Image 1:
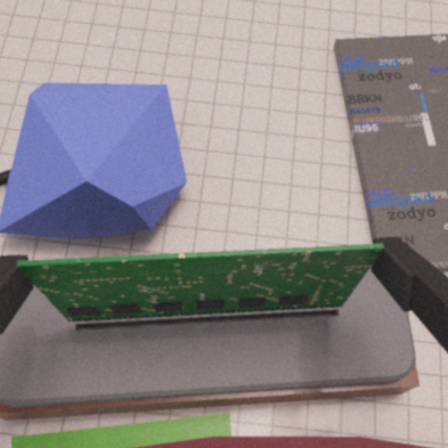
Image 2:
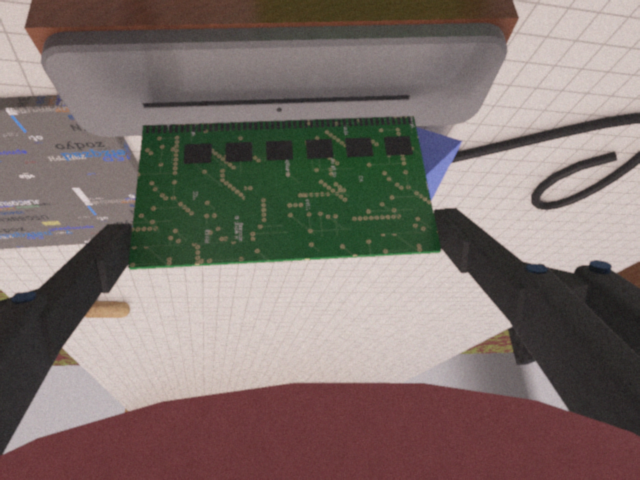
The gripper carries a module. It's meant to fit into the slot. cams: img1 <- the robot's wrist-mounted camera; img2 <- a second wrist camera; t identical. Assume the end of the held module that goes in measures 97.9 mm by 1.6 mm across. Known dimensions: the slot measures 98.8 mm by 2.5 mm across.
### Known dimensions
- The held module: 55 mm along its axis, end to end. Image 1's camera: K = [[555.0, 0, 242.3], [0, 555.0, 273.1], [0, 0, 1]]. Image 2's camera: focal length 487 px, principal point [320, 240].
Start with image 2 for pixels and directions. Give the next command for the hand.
It's lined up and straight, so guide it straight in.
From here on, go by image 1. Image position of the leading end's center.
[207, 312]
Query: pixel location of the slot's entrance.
[209, 319]
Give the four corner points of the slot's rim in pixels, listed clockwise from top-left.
[80, 323], [333, 309], [334, 315], [80, 330]
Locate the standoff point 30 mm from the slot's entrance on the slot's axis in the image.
[208, 294]
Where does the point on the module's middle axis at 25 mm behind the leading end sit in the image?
[206, 290]
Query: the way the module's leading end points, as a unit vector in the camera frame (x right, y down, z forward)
[-0.04, 0.35, 0.94]
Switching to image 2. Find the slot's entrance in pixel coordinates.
[278, 101]
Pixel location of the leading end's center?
[281, 121]
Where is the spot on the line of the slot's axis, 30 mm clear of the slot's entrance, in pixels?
[282, 169]
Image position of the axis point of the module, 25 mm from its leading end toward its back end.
[284, 179]
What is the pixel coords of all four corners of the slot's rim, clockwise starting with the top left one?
[146, 103], [405, 95], [404, 100], [148, 108]
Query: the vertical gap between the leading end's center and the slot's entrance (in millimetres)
9 mm
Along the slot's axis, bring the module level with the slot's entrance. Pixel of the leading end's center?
[280, 101]
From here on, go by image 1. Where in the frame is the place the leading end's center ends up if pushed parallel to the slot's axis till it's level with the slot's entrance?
[207, 319]
